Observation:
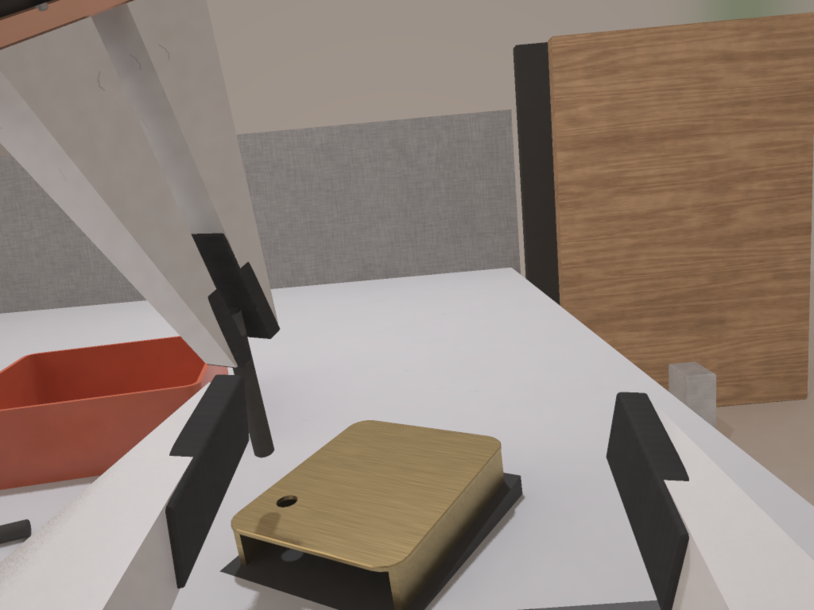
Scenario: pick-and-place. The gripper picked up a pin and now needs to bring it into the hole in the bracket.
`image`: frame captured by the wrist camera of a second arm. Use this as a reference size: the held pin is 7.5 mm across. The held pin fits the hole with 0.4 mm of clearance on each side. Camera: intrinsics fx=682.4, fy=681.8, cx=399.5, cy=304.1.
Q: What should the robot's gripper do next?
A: Tilt the pin's rear end 4° further from the camera, pivoting on its tip. Move the pin 4.3 mm to the right. Then slide it straight in.
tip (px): [264, 453]
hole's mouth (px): [286, 501]
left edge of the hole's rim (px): [276, 504]
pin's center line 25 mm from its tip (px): [249, 392]
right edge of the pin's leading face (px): [273, 450]
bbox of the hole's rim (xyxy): [276, 495, 297, 507]
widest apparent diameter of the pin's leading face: 17 px
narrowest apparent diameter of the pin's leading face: 8 px
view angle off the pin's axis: 61°
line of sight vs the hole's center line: 61°
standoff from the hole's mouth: 21.6 mm
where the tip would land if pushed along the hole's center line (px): [275, 504]
